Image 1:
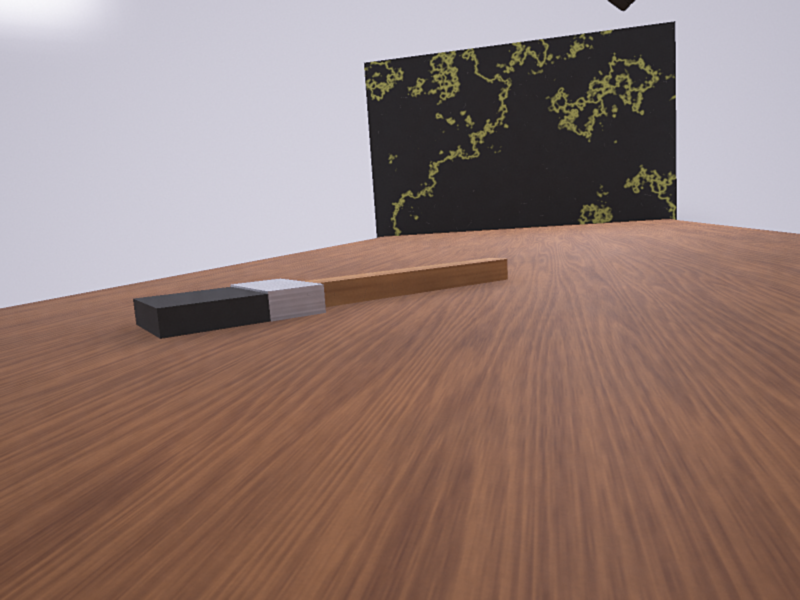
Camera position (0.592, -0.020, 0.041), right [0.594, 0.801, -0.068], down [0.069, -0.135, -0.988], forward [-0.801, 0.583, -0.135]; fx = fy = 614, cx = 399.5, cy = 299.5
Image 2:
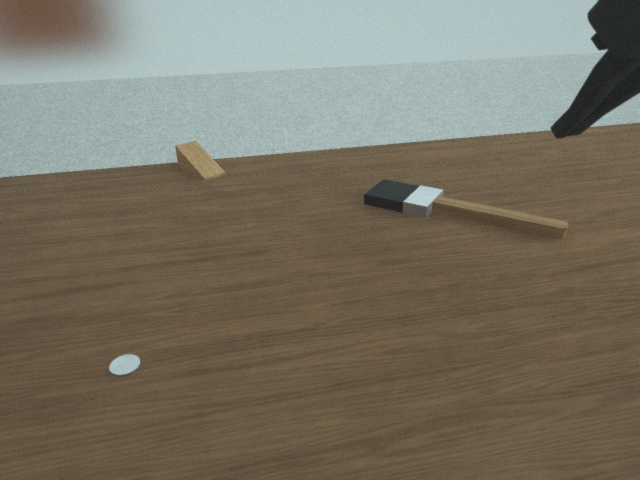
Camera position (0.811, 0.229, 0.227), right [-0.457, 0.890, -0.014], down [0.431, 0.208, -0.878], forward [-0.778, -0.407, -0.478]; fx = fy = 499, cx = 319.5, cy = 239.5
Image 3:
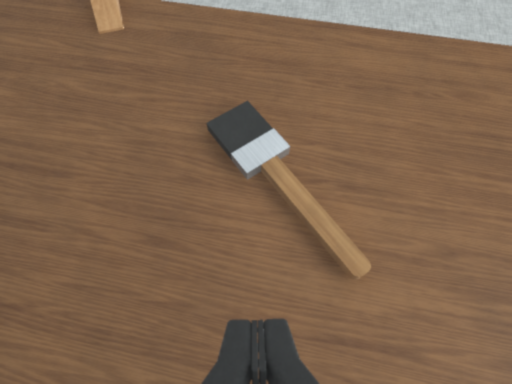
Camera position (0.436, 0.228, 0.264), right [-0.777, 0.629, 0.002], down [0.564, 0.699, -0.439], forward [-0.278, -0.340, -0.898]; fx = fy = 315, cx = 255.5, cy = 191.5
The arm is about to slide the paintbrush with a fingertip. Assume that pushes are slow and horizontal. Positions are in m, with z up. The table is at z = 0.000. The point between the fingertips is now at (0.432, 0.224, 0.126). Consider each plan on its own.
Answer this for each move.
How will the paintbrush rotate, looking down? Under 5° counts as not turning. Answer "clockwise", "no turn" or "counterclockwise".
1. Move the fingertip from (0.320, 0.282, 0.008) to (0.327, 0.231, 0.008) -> no turn
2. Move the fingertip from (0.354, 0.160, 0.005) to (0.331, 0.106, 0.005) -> no turn
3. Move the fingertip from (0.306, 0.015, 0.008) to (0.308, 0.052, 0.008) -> no turn
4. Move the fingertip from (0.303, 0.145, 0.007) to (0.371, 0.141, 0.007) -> clockwise
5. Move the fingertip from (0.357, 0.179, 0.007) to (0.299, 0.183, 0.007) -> counterclockwise
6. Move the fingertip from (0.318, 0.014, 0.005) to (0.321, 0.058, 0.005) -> no turn
